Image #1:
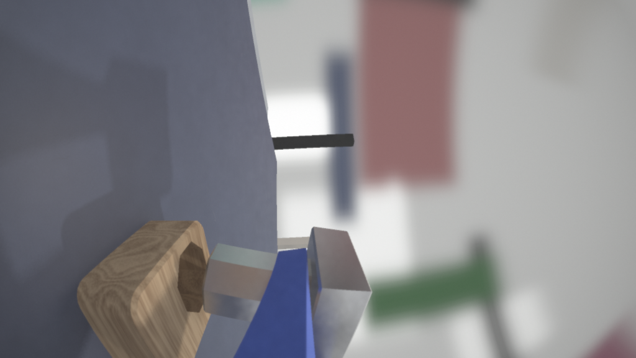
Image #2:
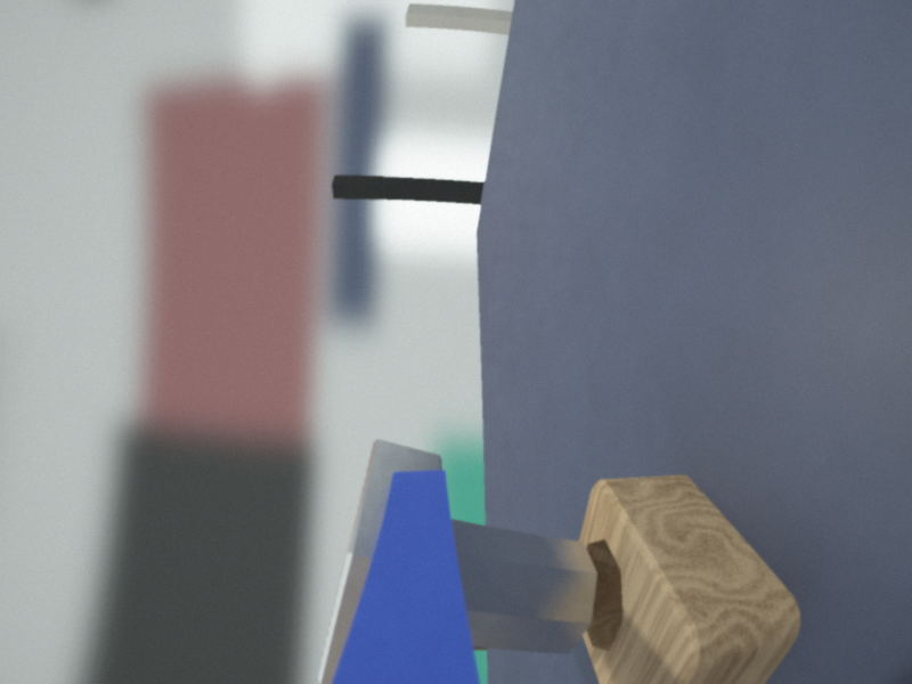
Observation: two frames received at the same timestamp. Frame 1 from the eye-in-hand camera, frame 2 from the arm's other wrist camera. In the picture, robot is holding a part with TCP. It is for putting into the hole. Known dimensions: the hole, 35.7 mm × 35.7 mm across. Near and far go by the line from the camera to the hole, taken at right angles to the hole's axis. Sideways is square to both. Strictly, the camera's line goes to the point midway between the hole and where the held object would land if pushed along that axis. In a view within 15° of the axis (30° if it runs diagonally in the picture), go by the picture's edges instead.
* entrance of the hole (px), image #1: [194, 278]
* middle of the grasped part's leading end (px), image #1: [211, 278]
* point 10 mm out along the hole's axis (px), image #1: [212, 278]
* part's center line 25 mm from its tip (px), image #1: [260, 288]
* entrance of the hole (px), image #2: [598, 595]
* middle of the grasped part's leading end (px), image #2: [569, 597]
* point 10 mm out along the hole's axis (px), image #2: [569, 598]
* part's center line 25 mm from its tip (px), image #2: [493, 588]
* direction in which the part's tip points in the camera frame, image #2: [0.96, 0.27, 0.12]
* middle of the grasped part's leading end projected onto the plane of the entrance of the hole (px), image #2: [598, 595]
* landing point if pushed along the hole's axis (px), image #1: [194, 277]
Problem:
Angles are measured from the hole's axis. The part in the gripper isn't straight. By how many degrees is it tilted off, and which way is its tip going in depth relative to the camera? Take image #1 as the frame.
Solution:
9°, tip toward the camera
